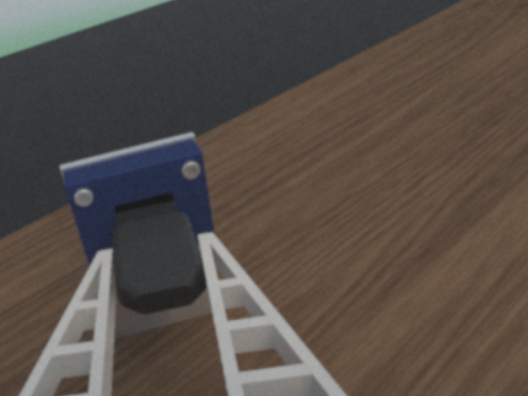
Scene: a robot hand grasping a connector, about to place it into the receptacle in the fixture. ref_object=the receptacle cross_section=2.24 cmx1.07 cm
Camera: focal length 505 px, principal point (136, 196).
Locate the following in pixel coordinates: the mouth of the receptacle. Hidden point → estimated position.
(146, 211)
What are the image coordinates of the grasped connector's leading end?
(148, 217)
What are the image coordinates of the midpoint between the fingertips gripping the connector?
(156, 251)
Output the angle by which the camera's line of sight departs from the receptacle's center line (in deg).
30°
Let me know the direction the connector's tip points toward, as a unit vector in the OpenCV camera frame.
[-0.09, -0.51, 0.86]
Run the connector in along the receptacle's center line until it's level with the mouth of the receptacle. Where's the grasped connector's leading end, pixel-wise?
(146, 211)
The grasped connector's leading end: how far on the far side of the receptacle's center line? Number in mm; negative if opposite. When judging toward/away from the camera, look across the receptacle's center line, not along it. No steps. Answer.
0.2
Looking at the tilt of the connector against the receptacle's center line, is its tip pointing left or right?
Right
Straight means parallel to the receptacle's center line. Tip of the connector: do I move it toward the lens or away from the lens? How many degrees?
Away from the lens, 3°
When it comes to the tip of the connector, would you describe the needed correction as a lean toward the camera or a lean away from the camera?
Away
